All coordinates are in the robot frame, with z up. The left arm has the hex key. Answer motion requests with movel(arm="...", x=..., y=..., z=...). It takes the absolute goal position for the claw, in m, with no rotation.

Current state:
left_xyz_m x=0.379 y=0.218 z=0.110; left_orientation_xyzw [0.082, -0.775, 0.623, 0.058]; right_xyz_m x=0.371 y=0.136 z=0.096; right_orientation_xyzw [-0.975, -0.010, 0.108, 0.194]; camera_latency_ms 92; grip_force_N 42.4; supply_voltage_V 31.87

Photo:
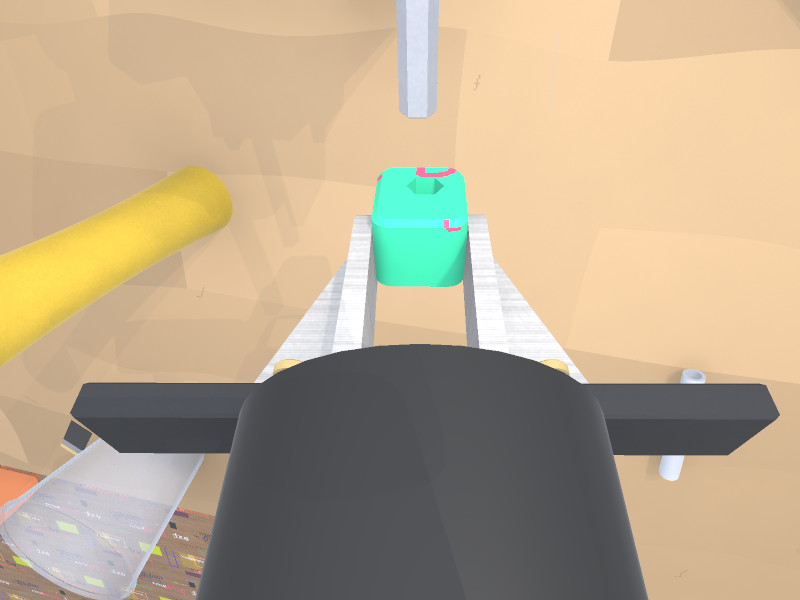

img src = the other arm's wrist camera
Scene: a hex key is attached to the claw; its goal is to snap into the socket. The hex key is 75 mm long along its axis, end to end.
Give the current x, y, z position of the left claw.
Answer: x=0.379 y=0.218 z=0.110
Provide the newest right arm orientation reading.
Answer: [-0.975, -0.010, 0.108, 0.194]
